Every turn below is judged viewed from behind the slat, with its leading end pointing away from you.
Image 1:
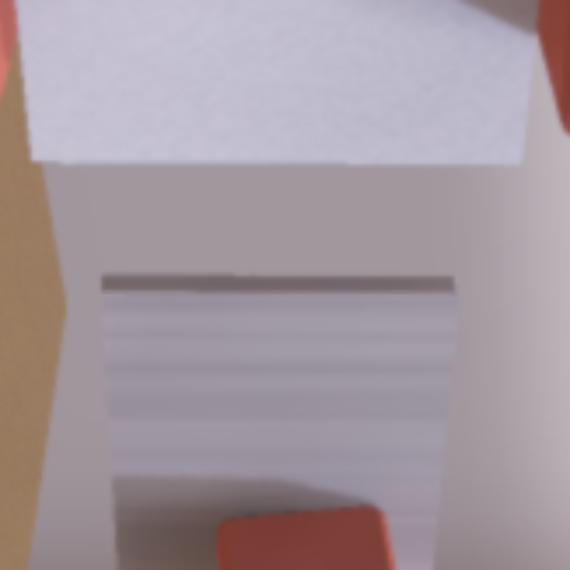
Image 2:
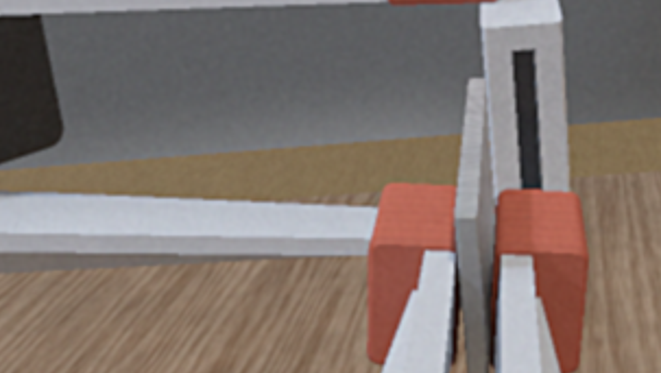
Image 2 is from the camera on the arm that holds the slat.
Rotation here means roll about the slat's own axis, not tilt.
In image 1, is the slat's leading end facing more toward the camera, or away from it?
toward
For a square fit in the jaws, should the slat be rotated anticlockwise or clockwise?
clockwise
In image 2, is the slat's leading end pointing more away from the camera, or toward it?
away
